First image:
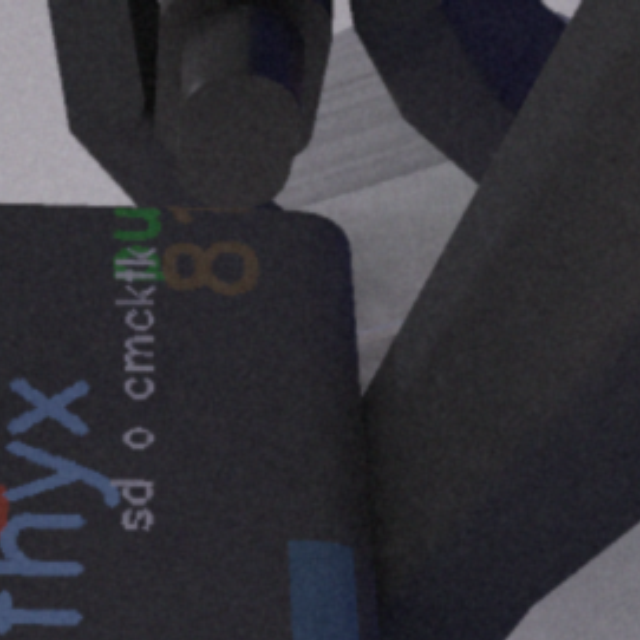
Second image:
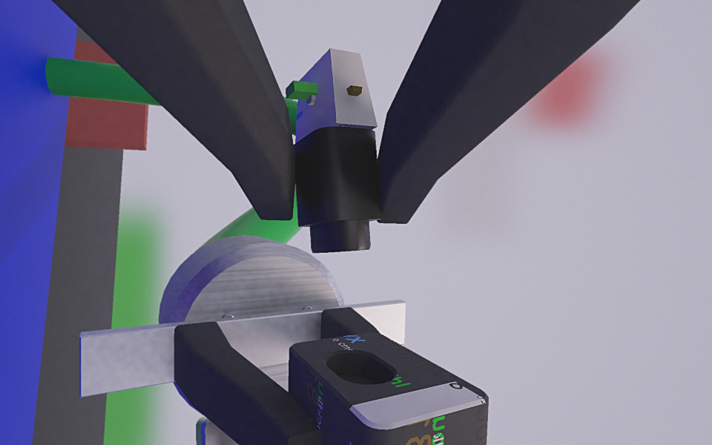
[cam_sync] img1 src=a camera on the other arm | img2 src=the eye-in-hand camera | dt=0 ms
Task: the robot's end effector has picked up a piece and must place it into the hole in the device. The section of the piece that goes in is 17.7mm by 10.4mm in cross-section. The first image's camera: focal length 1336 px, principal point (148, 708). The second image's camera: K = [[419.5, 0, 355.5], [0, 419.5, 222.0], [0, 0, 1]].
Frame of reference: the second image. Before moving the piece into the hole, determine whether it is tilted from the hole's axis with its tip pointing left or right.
right
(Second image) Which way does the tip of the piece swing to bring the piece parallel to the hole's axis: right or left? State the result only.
left
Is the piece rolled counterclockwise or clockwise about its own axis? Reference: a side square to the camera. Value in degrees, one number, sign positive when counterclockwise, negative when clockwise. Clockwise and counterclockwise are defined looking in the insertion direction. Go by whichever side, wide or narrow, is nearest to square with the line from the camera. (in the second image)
26.4
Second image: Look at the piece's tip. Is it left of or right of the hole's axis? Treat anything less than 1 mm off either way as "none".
left
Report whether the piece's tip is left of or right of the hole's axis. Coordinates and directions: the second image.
left
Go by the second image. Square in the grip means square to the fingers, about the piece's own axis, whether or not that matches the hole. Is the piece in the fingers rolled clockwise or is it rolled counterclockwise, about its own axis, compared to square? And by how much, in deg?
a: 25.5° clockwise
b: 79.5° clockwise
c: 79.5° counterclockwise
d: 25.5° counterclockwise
d
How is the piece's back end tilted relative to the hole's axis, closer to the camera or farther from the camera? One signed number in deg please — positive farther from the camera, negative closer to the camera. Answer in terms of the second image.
6.1
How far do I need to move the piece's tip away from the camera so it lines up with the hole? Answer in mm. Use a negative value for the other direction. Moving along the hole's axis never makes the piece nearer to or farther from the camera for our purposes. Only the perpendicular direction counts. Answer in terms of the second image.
2
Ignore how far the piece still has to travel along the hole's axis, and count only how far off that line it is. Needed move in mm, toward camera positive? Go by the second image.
-2 mm
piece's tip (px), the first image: (237, 146)
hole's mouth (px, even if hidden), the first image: (171, 406)
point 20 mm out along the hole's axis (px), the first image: (171, 211)
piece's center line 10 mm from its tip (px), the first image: (240, 51)
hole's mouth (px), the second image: (358, 365)
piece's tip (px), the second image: (340, 251)
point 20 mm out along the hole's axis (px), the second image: (361, 281)
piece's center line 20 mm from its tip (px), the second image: (334, 164)
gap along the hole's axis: 27 mm
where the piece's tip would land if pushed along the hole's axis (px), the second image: (336, 368)
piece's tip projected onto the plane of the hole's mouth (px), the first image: (244, 406)
